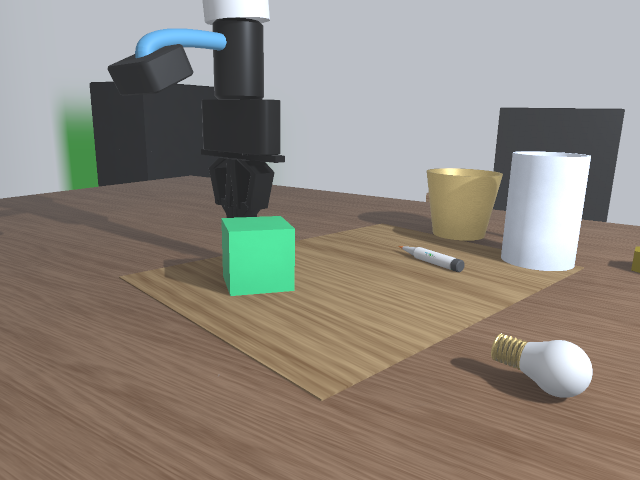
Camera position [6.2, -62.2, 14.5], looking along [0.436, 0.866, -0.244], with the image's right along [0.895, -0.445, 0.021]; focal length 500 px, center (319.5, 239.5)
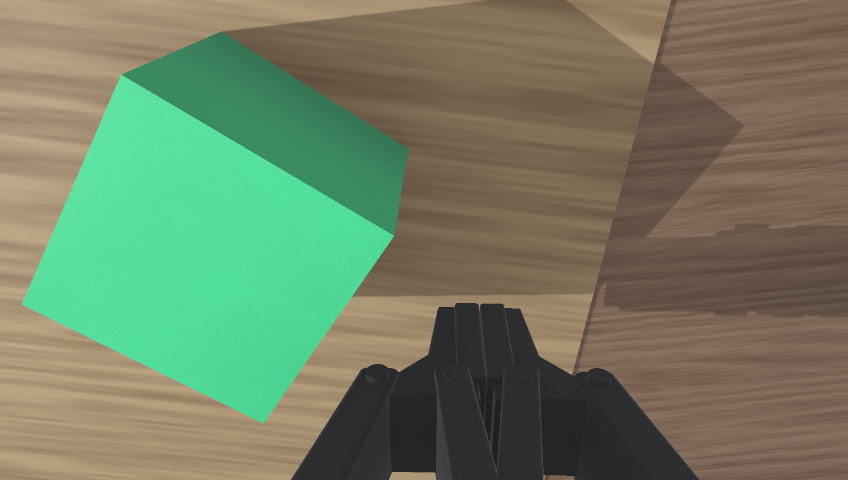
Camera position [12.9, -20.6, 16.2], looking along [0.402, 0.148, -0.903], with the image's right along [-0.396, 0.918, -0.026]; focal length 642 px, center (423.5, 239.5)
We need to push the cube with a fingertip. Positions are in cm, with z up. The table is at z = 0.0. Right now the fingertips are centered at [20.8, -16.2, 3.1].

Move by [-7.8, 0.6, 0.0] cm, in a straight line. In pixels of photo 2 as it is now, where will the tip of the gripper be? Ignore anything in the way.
[675, 51]

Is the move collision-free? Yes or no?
Yes

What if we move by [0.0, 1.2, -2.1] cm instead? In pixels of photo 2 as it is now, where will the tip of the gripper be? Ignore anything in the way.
[513, 314]

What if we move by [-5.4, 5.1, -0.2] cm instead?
[786, 232]
